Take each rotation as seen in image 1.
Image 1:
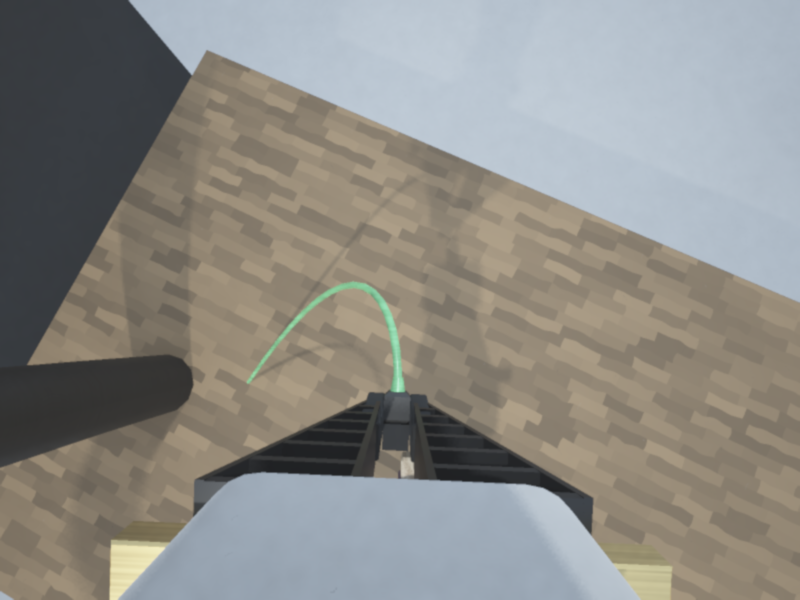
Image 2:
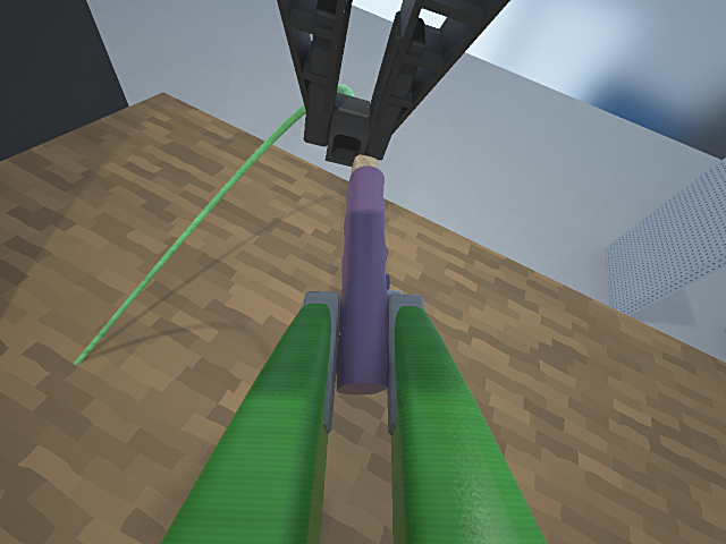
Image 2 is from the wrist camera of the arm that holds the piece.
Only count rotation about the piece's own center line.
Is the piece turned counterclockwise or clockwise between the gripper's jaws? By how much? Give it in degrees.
counterclockwise, 14 degrees

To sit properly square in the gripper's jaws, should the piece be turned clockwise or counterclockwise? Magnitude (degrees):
clockwise, 14 degrees
